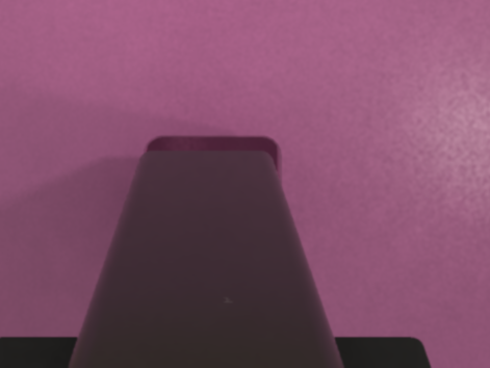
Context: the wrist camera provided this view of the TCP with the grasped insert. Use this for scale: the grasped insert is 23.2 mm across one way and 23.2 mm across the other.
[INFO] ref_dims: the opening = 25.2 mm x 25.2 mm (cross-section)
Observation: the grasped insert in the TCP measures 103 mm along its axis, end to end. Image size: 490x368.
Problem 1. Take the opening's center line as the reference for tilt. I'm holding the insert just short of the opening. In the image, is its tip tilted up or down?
Up
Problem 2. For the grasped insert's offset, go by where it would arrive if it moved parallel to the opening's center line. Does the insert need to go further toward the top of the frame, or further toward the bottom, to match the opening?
Further toward the bottom
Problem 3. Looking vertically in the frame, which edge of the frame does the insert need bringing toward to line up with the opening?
The bottom edge
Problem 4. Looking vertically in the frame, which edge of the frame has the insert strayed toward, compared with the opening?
The top edge
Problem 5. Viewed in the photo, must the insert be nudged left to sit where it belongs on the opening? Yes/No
No
